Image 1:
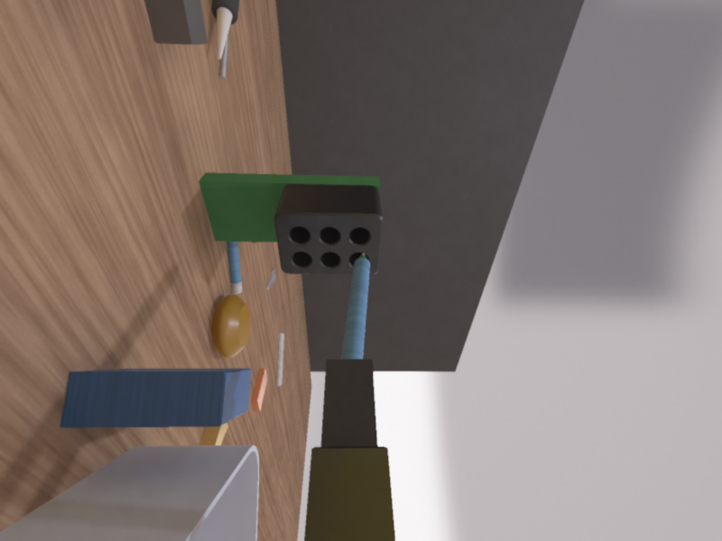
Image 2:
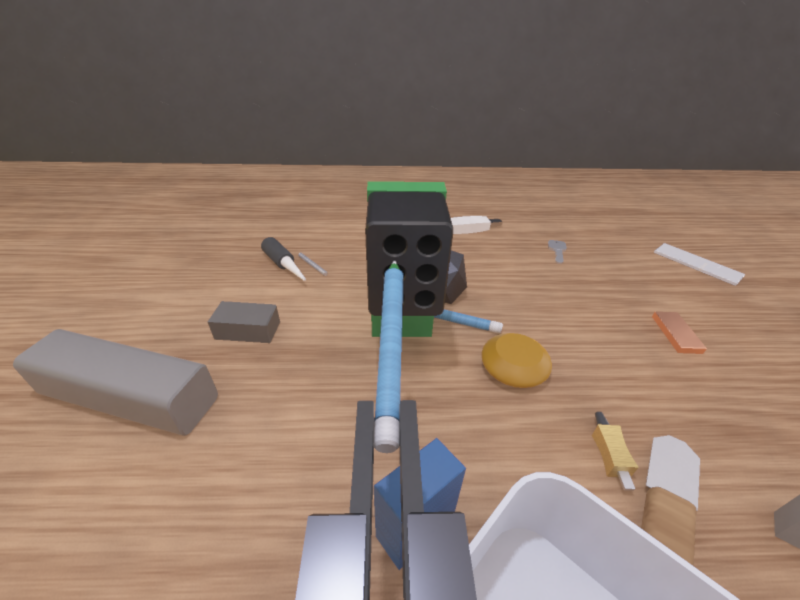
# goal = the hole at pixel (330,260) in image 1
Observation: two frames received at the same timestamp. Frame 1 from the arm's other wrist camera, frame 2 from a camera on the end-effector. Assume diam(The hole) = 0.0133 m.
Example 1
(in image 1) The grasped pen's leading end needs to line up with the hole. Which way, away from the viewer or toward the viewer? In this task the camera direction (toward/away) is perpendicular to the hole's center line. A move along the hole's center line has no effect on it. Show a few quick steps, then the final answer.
Image 1: leading end at [363, 253], hole at [330, 260]
Image 2: leading end at [394, 261], hole at [426, 274]
Let g be the gap along the axis, d the offset away from image 1's camera, and s the offset to the right in image 1
s ≈ 21.5 mm
In image 1 it looks -5.6 mm out along the axis: 0.6 g + 0.8 d - 0.06 s = -5.6
In image 2 it looks -16.2 mm across the axis (right is positive): 0.98 d + 0.18 s = -16.2
Solving: g = 20.1 mm, d = -20.5 mm
Final answer: Away
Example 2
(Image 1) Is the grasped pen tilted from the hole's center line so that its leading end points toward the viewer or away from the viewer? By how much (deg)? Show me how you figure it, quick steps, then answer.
If it were straight, the grasped pen would be seen about 36° from end-on
It's seen about 33° from end-on
Its back end leans 36 - 33 = 3° toward the viewer, so its leading end points away from the viewer
Final answer: 3 degrees away
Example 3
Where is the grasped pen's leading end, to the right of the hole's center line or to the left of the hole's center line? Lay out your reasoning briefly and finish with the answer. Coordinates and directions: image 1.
Leading end at [363, 253], hole at [330, 260]
Gap along the axis ≈ 19.7 mm
Pushed straight in, it lands at [362, 236]
Its miss has a component of 31.7 px to the right
Scale that way ≈ 1.48 px/mm
Offset = 31.7 / 1.48 = 21.4 mm
Final answer: Right
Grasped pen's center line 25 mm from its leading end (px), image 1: [360, 278]
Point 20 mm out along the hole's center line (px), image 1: [329, 279]
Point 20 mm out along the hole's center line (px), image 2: [429, 294]
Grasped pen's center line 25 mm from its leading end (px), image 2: [393, 293]
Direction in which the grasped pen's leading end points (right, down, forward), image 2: [0.02, -0.70, 0.71]
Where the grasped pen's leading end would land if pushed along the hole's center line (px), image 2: [393, 243]
